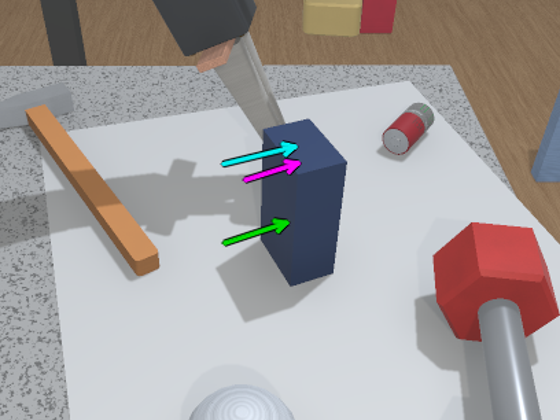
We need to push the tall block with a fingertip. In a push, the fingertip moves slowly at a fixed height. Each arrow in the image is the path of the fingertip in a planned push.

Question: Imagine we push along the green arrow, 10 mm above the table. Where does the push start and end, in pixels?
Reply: From [224, 243] to [286, 222]

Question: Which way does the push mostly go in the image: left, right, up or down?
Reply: right

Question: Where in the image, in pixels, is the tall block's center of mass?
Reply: [299, 204]

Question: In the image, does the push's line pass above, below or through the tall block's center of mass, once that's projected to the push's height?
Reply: Above it

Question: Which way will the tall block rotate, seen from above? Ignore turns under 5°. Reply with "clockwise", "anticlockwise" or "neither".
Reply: clockwise
